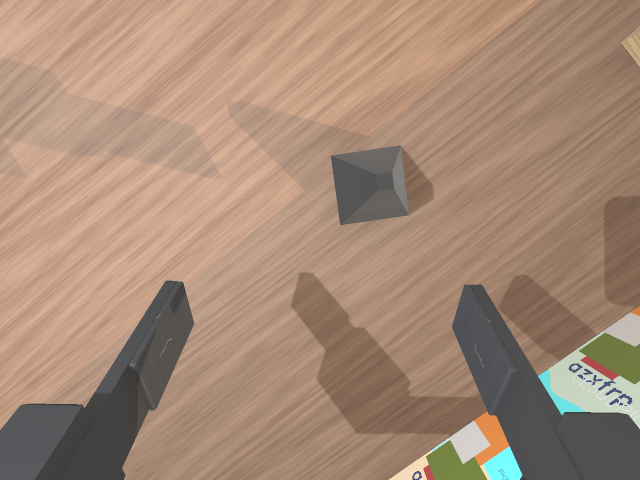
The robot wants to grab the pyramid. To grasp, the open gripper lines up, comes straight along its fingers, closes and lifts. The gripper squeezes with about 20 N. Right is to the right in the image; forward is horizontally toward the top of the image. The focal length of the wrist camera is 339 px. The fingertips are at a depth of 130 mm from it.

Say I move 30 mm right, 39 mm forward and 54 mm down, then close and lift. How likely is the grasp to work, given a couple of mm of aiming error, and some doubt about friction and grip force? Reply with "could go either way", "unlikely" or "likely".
likely

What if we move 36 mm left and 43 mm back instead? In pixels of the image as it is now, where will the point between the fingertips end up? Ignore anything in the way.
(233, 409)

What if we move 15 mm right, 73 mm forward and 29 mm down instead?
(357, 123)
